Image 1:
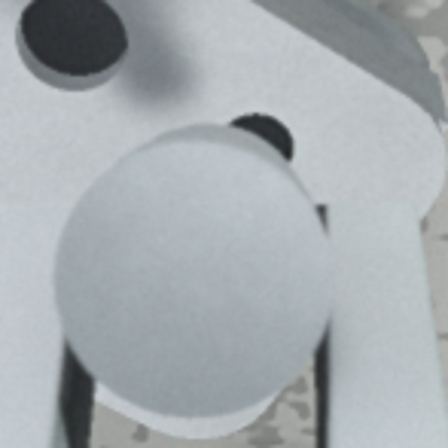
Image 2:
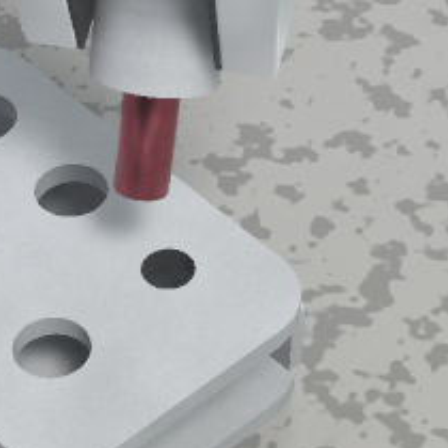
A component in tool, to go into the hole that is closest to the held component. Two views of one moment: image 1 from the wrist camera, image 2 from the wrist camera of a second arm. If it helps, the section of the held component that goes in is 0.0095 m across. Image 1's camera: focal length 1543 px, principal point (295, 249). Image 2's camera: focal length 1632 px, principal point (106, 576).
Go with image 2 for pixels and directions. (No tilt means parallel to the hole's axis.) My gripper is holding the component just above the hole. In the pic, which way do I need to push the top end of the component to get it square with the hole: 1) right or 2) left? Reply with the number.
2
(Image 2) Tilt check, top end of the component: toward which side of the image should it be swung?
Left
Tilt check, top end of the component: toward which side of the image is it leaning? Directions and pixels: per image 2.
Right
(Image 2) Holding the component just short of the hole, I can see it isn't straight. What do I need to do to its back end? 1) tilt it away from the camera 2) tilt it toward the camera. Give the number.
2
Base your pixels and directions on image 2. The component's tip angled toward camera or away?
toward
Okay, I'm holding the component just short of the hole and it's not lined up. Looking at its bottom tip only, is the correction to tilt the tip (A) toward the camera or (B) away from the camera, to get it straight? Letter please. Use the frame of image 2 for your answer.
B
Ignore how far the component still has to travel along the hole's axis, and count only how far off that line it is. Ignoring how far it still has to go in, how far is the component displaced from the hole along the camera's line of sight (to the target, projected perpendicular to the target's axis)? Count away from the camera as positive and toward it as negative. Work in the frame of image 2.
+2.3 mm
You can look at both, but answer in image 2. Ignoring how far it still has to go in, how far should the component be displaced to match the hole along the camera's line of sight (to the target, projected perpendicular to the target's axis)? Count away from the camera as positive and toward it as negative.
-2.3 mm
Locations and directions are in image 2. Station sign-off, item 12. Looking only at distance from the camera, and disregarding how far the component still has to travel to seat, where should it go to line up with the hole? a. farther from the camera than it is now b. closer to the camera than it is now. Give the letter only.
b
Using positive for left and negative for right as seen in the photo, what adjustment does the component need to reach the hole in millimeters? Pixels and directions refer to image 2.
-4.4 mm
